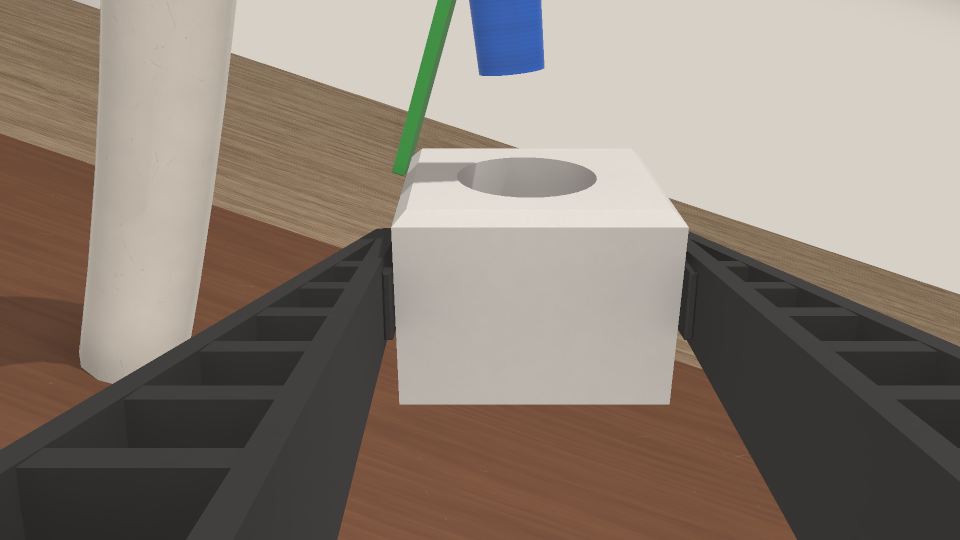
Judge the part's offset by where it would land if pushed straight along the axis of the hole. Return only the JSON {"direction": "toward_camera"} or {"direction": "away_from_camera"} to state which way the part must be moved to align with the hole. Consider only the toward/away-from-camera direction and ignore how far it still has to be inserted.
{"direction": "toward_camera"}
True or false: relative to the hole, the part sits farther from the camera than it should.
True
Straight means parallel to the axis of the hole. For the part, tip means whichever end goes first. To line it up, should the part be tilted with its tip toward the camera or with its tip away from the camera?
Tilt it 3° with its tip away from the camera.
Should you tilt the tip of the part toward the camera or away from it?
away
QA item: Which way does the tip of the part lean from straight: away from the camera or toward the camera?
The tip leans 3° toward the camera.
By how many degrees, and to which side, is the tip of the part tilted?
6° to the right
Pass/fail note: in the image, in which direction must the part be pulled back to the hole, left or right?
Right
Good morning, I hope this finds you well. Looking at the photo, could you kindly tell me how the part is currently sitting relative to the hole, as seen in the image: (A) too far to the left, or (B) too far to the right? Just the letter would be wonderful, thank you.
A
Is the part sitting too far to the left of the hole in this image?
Yes
